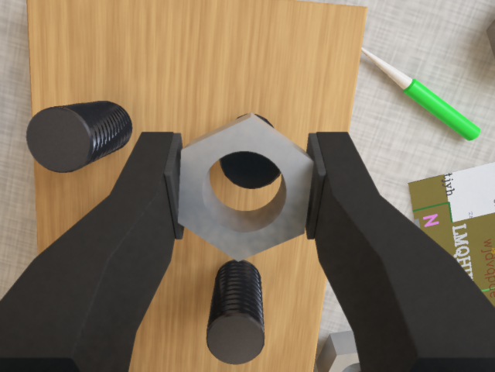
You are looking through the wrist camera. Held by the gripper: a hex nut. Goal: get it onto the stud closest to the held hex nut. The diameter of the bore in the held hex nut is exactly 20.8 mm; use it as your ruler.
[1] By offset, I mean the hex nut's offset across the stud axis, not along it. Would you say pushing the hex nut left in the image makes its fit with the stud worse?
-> Yes

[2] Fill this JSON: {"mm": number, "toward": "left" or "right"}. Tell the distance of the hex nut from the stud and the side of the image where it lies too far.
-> {"mm": 1.9, "toward": "left"}

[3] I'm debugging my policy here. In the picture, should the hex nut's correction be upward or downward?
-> Upward

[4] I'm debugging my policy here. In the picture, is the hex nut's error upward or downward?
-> Downward
